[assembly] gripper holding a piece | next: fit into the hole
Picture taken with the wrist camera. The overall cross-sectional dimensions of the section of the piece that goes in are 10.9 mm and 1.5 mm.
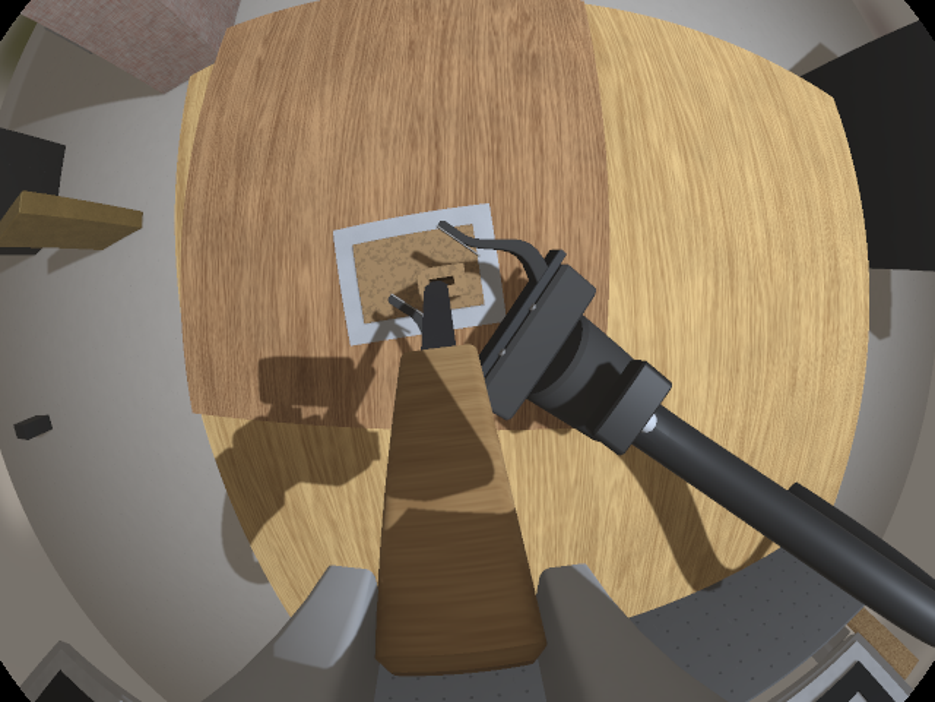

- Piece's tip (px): [435, 281]

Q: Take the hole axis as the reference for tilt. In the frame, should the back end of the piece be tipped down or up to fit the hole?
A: up
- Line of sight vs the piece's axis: 17.6 degrees
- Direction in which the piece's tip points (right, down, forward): [-0.10, -0.48, 0.87]

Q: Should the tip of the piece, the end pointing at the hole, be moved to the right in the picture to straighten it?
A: Yes
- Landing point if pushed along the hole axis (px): [438, 283]

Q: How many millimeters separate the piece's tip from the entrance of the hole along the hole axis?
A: Can't tell exactly from nearly end-on: probably 19 to 41 mm. A side view would settle it.

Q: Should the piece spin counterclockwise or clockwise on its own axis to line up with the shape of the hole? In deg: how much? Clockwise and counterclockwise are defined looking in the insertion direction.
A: Counterclockwise, 2.2 degrees
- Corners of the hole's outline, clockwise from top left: [428, 279], [453, 275], [454, 284], [429, 288]
